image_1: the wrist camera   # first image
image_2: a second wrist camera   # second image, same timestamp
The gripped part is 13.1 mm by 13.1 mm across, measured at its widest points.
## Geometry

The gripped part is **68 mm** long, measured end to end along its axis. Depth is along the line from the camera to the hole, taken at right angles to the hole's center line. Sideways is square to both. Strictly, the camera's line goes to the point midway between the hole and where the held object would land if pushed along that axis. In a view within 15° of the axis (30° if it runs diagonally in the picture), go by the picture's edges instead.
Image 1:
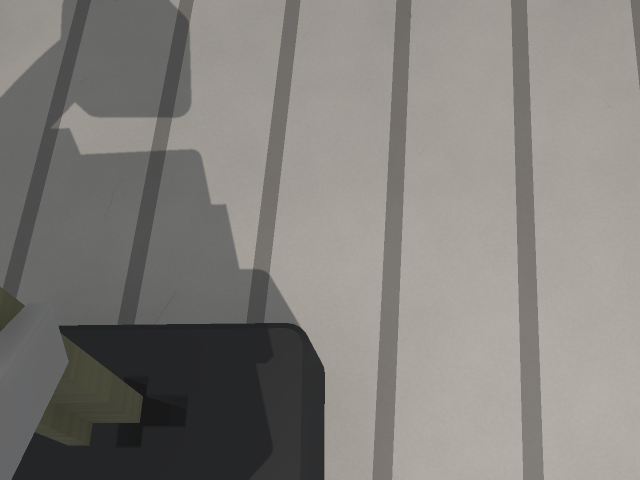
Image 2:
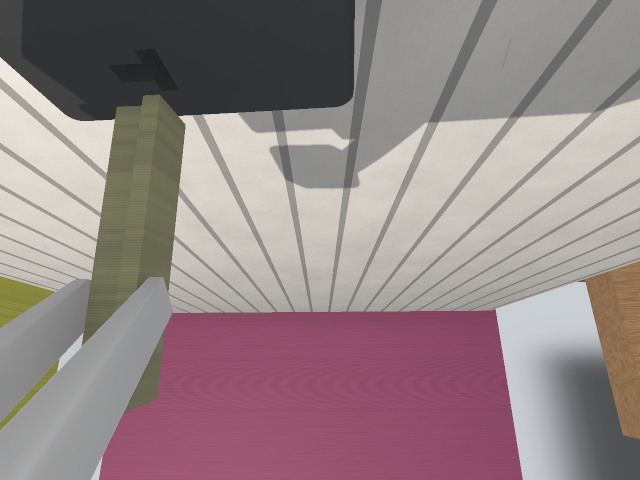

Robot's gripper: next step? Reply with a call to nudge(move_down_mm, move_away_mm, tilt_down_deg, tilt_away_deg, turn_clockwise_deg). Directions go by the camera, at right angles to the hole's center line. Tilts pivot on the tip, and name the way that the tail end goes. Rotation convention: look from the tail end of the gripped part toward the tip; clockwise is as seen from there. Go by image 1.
nudge(-1.9, -3.9, 7, 0, 1)
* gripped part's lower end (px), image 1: (108, 410)
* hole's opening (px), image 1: (152, 410)
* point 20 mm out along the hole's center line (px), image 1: (115, 400)
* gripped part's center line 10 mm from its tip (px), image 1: (88, 398)
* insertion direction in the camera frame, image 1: [0.09, 0.34, 0.93]
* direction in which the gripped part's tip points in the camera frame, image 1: [0.05, 0.45, 0.89]
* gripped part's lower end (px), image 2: (148, 110)
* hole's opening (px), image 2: (141, 73)
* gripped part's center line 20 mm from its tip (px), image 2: (138, 187)
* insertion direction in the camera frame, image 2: [-0.01, -0.95, 0.32]
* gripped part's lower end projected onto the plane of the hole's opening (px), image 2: (155, 69)
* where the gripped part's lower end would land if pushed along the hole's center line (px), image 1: (132, 415)
